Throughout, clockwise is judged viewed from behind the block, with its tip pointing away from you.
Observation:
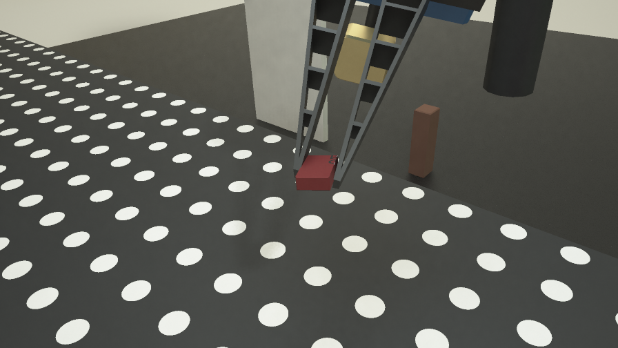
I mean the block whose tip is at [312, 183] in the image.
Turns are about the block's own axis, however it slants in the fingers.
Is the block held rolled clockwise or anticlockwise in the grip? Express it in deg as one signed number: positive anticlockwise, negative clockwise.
-16
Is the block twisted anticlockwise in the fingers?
No
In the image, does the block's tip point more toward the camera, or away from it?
Toward
